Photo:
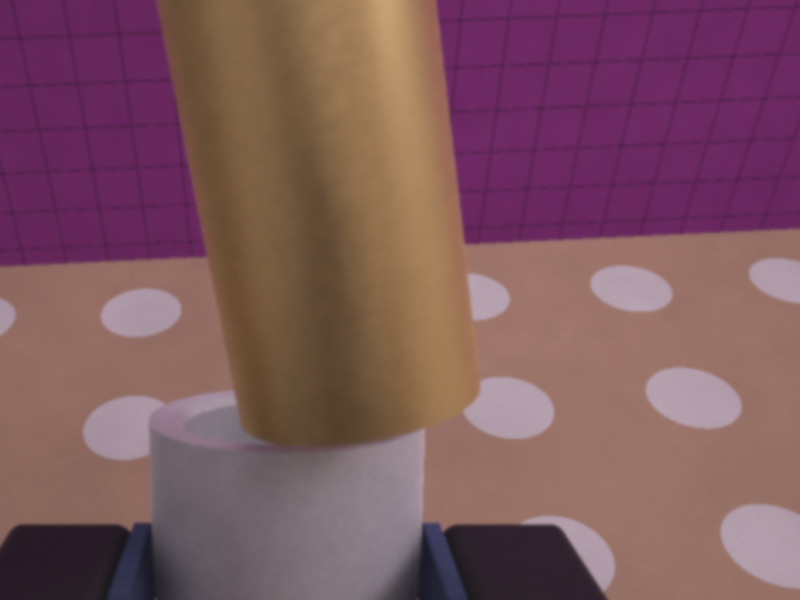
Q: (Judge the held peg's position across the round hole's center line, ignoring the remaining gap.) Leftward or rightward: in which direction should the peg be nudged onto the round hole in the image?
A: Leftward
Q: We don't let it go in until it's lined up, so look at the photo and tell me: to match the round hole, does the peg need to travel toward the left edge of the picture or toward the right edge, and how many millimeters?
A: Toward the left edge, 7.0 mm
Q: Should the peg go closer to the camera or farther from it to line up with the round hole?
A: Farther
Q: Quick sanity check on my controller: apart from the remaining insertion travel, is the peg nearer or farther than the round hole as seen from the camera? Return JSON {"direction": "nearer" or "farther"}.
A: {"direction": "nearer"}
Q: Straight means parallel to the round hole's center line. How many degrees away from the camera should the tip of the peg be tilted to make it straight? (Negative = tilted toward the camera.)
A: -6.1°
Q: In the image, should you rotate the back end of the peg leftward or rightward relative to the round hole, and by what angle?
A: Rightward, 9.6°
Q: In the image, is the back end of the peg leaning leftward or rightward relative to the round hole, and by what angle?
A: Leftward, 9.6°
